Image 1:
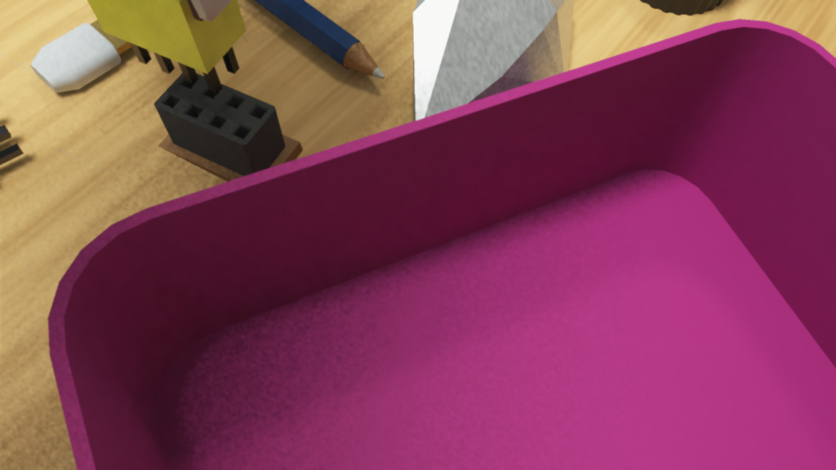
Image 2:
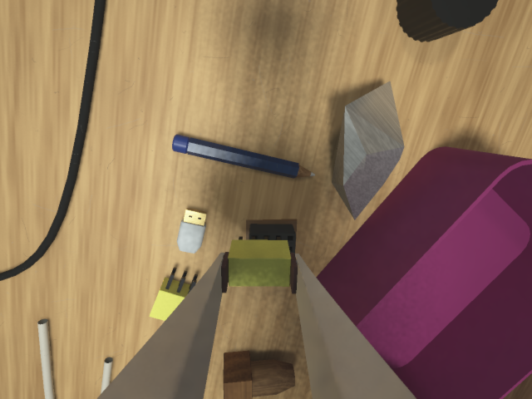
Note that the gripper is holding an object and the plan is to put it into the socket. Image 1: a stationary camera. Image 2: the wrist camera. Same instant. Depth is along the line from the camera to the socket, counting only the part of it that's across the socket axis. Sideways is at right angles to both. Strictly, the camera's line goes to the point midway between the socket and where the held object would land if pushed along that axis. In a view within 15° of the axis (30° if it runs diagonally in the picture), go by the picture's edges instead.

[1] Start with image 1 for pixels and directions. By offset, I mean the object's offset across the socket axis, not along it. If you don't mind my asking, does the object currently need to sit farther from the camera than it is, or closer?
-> closer
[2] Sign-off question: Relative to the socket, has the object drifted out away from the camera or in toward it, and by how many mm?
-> Out away from the camera, 9.2 mm
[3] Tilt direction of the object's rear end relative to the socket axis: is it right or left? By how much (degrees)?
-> Left, 1°
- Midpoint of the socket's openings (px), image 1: (214, 106)
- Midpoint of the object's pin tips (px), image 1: (189, 65)
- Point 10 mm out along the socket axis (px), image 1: (205, 81)
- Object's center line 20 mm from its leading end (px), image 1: (165, 7)
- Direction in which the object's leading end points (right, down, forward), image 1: [0.01, 0.51, 0.86]
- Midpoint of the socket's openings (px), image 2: (272, 243)
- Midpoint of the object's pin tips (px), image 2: (259, 243)
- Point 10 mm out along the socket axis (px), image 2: (273, 250)
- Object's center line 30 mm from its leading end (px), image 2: (259, 268)
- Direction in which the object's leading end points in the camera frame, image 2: [-0.01, -0.29, 0.96]
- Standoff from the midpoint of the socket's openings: 8.4 mm
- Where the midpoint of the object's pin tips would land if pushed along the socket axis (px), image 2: (259, 238)
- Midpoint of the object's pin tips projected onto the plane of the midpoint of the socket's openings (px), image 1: (197, 86)
